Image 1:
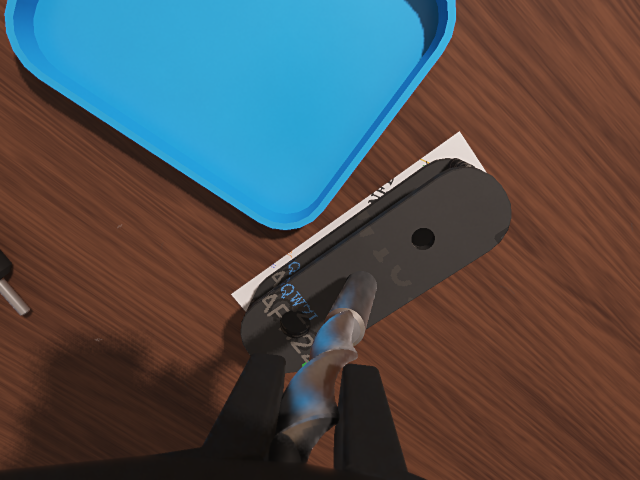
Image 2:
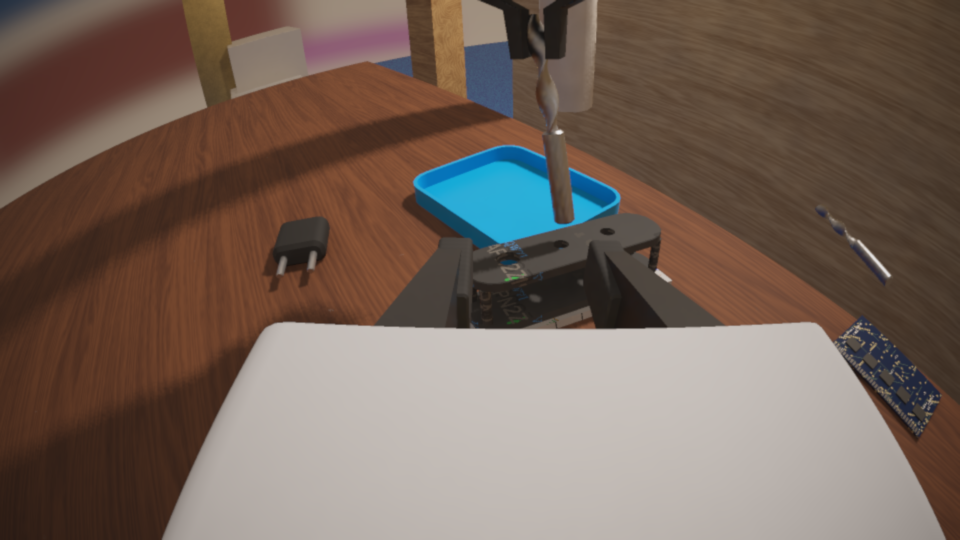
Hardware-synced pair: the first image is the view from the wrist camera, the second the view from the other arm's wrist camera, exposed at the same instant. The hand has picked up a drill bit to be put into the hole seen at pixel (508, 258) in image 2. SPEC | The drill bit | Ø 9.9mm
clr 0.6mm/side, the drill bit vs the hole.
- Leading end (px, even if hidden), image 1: (361, 285)
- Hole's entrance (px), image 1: (295, 324)
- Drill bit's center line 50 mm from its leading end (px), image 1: (338, 340)
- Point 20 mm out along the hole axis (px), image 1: (289, 353)
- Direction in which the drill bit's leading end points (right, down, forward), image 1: [0.20, -0.16, 0.97]
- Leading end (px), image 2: (564, 221)
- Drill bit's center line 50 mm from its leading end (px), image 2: (550, 114)
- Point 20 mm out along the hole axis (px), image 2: (506, 218)
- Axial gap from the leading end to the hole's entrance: 10 mm
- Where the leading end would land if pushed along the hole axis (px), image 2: (564, 240)
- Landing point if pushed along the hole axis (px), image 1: (360, 274)
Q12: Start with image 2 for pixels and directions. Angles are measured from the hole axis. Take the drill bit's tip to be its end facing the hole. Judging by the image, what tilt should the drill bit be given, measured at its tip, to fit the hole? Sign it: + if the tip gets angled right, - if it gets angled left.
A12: -7°
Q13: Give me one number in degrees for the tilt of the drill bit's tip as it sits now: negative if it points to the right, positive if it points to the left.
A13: -7°
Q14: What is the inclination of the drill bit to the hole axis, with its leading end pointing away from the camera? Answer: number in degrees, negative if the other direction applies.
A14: -9
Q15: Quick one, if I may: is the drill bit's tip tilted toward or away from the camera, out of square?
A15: Toward
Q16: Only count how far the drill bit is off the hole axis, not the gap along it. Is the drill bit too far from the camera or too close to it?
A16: Too far from the camera, by 15 mm.
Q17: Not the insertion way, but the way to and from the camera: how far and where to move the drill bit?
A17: 15 mm closer to the camera
